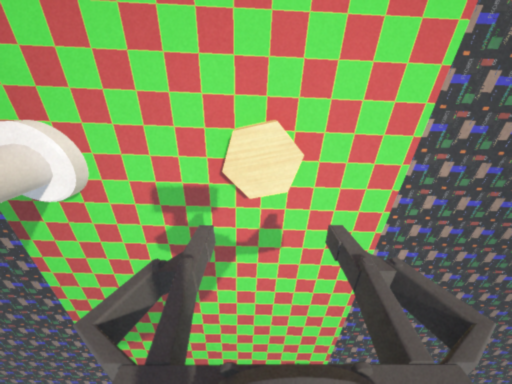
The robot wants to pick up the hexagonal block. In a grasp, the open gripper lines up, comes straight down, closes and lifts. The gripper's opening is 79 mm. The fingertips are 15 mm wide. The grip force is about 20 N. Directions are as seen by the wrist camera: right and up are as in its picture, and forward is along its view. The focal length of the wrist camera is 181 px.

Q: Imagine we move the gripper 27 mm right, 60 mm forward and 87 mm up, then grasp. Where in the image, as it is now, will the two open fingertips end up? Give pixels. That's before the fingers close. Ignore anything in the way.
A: (254, 137) and (330, 136)

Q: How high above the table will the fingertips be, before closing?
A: 12 mm

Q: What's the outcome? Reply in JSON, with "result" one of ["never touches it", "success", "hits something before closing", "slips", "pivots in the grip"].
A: {"result": "hits something before closing"}

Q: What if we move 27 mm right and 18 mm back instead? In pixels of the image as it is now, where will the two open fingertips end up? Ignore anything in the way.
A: (252, 240) and (381, 240)

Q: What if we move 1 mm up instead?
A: (214, 232) and (326, 232)
